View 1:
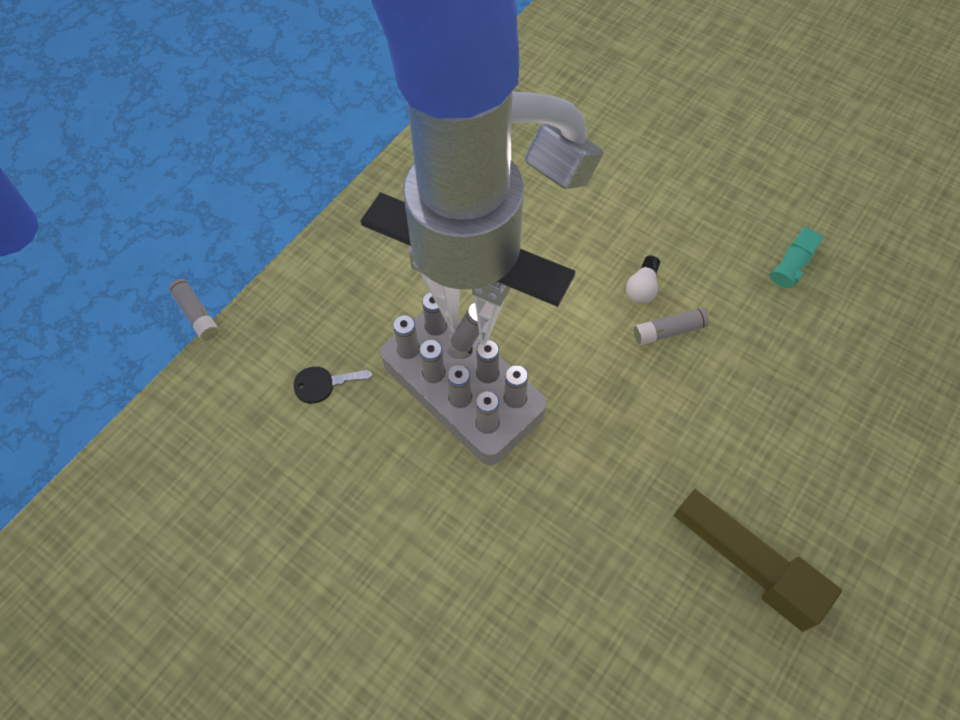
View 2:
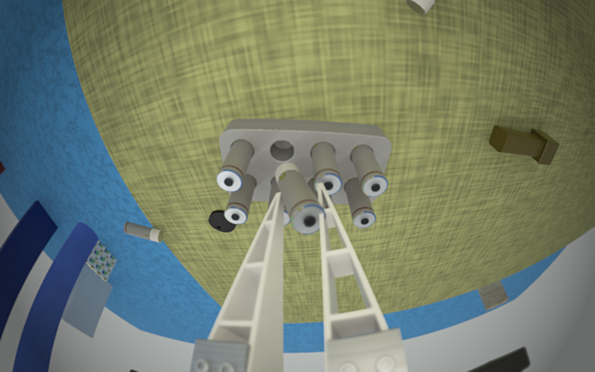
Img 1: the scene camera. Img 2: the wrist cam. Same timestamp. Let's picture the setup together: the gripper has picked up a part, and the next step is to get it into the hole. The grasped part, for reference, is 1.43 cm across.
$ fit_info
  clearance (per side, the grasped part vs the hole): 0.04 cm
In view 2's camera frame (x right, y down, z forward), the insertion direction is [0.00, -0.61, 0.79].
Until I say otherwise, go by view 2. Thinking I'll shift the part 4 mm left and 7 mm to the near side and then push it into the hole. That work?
Not yet. Swing the part's tail end 11° left and 14° to the far side, pivoting on its tip. Then make that move, and guide it straight in.
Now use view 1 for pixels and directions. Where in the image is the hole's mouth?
x=461, y=348
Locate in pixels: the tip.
x=456, y=349
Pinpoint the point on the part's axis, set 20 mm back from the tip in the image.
x=465, y=335
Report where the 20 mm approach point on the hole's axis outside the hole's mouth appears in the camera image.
x=460, y=334
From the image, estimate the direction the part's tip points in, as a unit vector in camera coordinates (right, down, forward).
[-0.30, 0.44, 0.85]
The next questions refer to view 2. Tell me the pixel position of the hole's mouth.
x=282, y=151
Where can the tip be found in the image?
x=287, y=174
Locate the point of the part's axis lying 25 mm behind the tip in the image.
x=296, y=192
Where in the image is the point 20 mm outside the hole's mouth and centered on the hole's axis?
x=279, y=169
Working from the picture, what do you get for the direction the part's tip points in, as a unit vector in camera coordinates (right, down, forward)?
[-0.23, -0.41, 0.88]
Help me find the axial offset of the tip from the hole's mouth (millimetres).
13
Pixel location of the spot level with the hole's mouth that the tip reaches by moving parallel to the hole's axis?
x=288, y=162
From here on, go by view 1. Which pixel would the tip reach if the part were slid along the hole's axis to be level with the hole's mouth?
x=457, y=359
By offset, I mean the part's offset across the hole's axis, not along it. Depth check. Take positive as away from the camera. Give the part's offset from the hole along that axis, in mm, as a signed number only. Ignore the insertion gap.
-8
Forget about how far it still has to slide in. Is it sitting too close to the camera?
Yes
